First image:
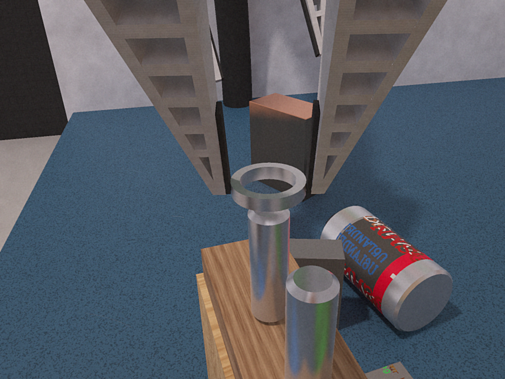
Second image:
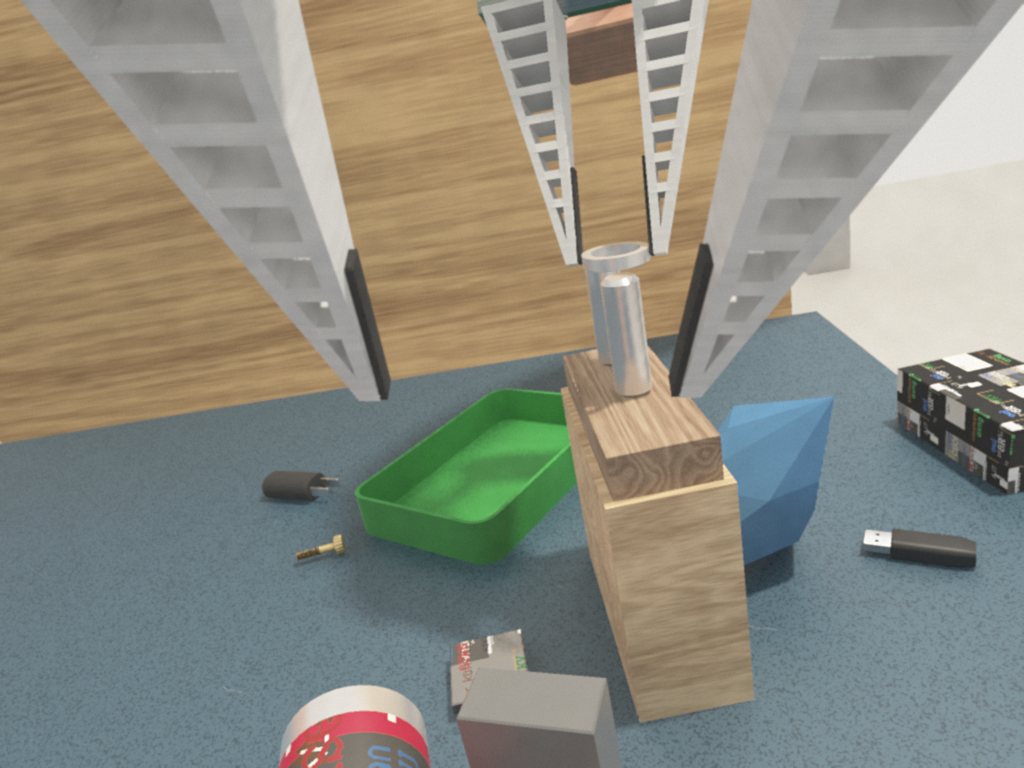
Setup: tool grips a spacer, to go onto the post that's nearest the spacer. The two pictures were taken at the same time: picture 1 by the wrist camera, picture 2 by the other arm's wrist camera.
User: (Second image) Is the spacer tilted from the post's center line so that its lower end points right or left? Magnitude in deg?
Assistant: 0 degrees

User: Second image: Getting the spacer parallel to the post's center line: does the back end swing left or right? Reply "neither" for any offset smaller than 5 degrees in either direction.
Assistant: neither

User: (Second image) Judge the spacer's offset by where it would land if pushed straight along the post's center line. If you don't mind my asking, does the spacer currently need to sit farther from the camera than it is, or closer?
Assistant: farther

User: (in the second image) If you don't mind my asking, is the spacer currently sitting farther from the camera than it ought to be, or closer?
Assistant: closer
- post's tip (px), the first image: [268, 208]
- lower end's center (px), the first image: [268, 192]
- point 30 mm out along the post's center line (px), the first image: [267, 127]
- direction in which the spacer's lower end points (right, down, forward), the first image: [0.03, 0.87, 0.49]
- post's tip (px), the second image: [618, 276]
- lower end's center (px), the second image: [616, 263]
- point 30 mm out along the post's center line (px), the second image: [608, 197]
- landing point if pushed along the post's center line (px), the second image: [618, 277]
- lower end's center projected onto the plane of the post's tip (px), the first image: [268, 206]

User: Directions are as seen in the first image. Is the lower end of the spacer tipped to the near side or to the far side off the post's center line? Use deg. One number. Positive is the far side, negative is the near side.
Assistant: 0
